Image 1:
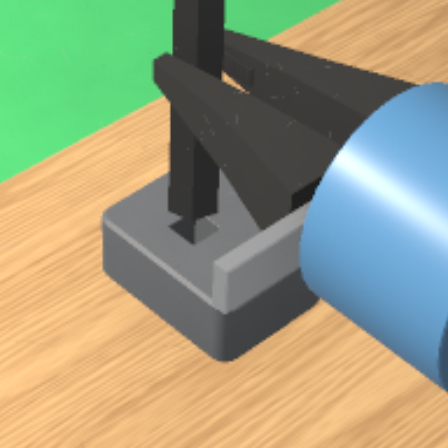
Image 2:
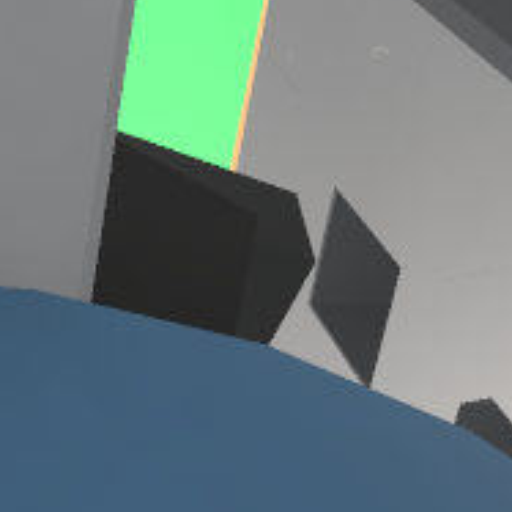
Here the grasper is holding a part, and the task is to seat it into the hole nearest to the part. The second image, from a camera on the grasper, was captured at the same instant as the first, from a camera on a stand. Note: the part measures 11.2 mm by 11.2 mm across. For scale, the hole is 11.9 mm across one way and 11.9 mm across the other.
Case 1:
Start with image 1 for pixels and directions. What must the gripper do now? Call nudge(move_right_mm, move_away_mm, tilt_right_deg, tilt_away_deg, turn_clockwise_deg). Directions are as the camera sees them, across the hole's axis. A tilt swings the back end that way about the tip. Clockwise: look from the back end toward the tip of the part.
nudge(0.7, -0.7, -1, -20, 0)
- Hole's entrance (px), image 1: [194, 227]
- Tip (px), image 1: [192, 212]
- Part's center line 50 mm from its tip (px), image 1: [197, 61]
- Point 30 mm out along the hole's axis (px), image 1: [196, 155]
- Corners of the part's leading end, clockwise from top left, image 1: [167, 211], [193, 203], [217, 213], [191, 221]
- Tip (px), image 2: [276, 279]
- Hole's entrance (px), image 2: [351, 287]
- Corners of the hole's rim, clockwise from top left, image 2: [335, 188], [399, 268], [368, 391], [309, 303]
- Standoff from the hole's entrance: 0.58 cm
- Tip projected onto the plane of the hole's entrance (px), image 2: [346, 280]
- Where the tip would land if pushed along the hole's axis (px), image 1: [192, 225]
